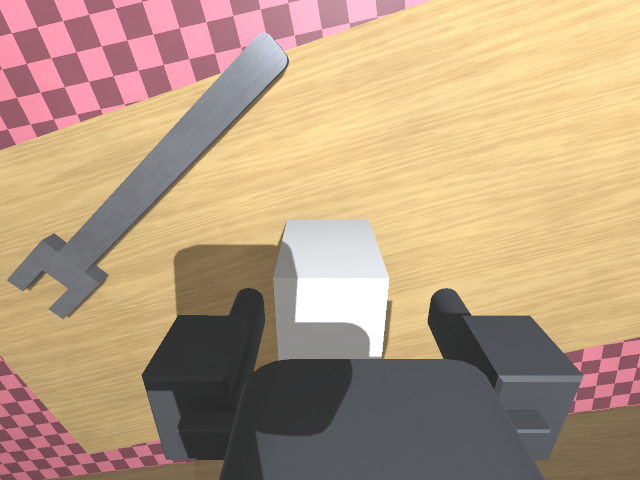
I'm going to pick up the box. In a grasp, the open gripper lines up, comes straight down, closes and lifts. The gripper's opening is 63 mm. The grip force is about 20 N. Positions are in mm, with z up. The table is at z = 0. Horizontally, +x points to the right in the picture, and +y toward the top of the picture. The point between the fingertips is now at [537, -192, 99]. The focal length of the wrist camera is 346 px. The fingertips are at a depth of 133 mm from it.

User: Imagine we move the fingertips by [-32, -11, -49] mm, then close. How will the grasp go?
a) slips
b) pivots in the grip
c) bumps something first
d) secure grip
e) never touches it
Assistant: c

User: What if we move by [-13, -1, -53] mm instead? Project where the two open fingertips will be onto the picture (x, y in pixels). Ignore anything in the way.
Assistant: [255, 250] and [375, 251]

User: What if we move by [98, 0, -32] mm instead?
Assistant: [484, 268] and [618, 268]

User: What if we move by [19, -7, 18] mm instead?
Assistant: [314, 358] and [496, 358]

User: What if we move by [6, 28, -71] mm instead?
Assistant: [292, 186] and [409, 186]

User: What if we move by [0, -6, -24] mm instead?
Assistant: [273, 288] and [411, 288]

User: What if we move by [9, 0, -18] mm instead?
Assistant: [290, 284] and [436, 284]

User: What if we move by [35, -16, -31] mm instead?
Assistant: [349, 297] and [479, 297]

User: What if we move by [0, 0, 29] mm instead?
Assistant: [250, 365] and [455, 365]
